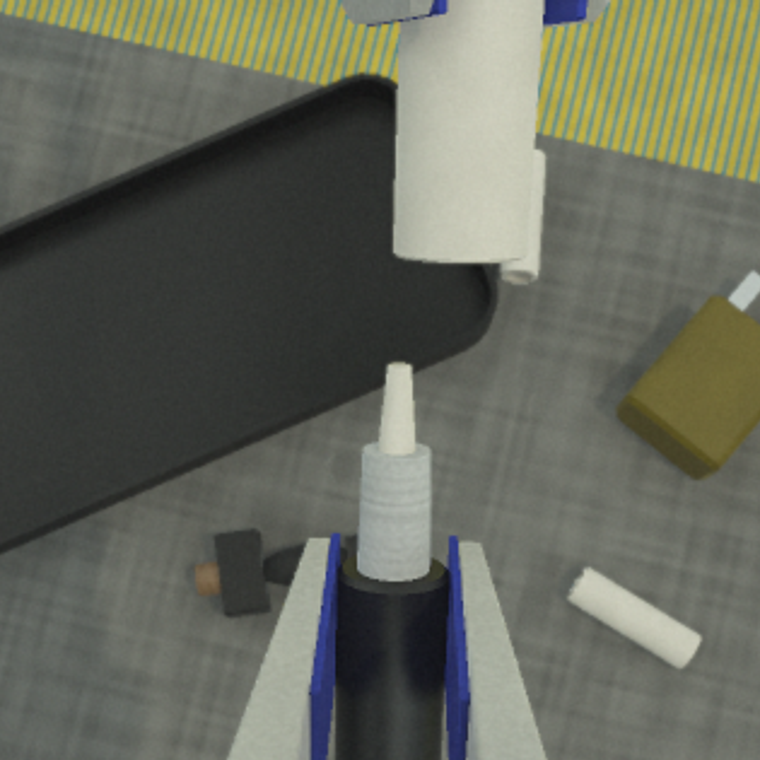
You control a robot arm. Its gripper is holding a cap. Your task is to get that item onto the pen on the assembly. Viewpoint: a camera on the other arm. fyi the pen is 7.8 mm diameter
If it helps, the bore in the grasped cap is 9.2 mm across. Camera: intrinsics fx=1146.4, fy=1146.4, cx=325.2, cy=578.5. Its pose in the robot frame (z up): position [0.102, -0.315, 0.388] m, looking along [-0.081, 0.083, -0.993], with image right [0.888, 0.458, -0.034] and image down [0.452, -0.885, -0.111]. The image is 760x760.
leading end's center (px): [459, 256]
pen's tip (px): [399, 365]
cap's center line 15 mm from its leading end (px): [467, 88]
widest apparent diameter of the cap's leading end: 133 px
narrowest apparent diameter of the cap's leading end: 14 px
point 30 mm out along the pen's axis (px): [409, 35]
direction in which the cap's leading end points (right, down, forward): [-0.01, 0.93, 0.37]
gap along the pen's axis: 0.0106 m
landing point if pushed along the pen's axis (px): [454, 365]
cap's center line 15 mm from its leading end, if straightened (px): [467, 88]
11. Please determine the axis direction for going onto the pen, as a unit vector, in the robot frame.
[0.39, -0.80, -0.47]
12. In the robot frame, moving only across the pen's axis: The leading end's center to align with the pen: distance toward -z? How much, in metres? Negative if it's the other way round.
-0.0006
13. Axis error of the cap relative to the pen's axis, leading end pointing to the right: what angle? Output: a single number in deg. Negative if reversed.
0
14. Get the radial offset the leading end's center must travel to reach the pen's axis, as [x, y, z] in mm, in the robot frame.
[-4.9, -2.7, 0.6]
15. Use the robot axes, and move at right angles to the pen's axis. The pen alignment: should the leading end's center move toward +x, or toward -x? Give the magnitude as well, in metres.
0.0049 m -x
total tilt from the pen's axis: 0°
